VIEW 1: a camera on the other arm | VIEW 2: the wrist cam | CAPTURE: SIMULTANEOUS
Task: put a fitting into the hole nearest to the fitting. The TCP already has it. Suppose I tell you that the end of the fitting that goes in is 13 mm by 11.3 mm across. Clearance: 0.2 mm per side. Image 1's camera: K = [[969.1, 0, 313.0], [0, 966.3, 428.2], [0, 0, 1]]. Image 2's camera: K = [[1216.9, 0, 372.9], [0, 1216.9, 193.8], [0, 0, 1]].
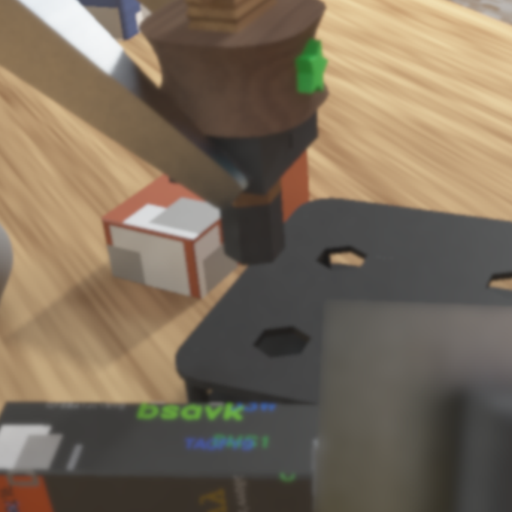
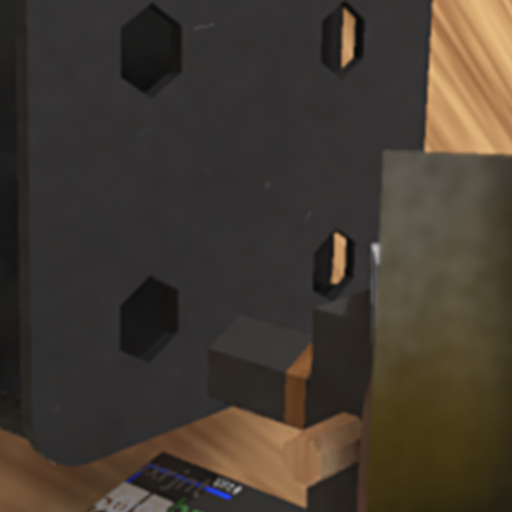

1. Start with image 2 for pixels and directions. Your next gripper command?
Move the fitting 1.9 mm up in the image and 4.4 mm away from the camera. Then guide it straight in.

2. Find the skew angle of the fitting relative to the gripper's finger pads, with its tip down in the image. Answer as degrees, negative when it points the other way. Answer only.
0

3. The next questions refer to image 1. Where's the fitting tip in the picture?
x=255, y=252

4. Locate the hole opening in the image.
x=282, y=341

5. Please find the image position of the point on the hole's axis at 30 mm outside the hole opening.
x=272, y=218

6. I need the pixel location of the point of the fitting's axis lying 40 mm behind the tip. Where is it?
x=237, y=58

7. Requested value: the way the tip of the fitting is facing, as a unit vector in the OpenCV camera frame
[0.04, 0.77, 0.63]

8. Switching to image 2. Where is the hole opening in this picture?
x=149, y=319

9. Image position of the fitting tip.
x=236, y=361

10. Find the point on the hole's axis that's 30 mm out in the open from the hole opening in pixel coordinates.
x=308, y=368

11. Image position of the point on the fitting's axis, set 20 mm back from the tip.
x=356, y=399

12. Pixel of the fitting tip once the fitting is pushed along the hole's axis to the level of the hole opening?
x=124, y=325

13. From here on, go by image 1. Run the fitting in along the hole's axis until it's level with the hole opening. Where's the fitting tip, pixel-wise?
x=262, y=337
